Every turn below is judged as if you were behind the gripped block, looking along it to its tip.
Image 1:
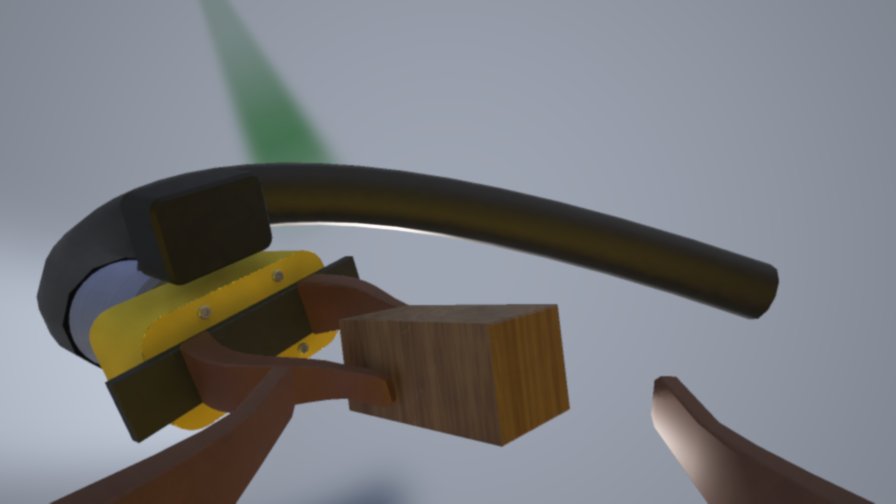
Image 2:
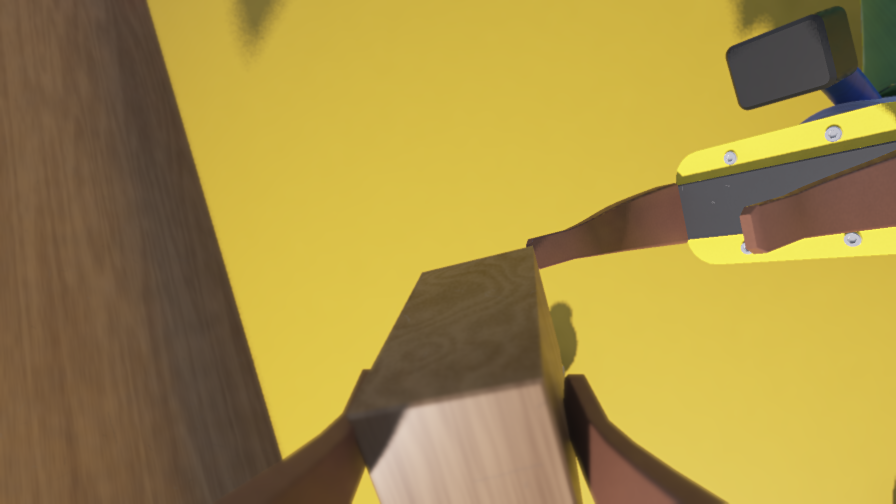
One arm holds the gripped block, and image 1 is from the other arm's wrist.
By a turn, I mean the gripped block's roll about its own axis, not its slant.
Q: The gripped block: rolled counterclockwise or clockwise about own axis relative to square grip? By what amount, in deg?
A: counterclockwise, 17 degrees

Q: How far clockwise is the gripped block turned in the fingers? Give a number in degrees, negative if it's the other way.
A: -17

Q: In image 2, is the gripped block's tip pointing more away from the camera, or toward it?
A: away
